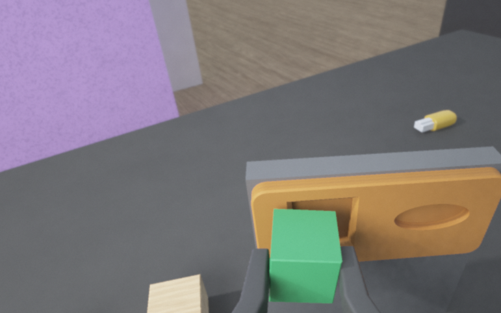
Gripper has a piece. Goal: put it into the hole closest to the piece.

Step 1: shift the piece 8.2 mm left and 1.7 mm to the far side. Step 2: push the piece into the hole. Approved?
Not yet. That move goes the wrong way. Swing the piece's back end 3.7° right, pivoting on its leading end. Turn it 5.3° counterclockwise, as seen from its back end. Shift the piece 8.2 mm right and 1.7 mm to the far side. Then slide it straight in.
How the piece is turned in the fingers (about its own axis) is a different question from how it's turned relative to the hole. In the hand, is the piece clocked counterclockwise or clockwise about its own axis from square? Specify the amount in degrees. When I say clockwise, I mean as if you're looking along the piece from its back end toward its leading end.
5.3° clockwise
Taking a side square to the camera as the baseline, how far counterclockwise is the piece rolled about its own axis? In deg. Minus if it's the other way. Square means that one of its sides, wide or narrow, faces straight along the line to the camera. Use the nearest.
-5.2
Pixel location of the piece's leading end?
[302, 231]
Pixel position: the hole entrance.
[322, 225]
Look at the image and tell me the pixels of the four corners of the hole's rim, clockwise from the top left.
[292, 205], [353, 201], [349, 243], [294, 247]
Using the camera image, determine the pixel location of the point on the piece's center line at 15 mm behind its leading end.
[303, 261]
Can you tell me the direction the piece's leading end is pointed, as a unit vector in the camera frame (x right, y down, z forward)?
[-0.02, -0.62, 0.78]
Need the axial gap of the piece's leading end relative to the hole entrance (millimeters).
3.2
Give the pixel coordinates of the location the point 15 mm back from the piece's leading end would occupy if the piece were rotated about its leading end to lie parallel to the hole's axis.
[305, 261]
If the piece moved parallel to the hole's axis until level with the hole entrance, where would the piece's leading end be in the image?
[301, 225]
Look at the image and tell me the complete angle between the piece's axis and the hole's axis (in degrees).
3.8
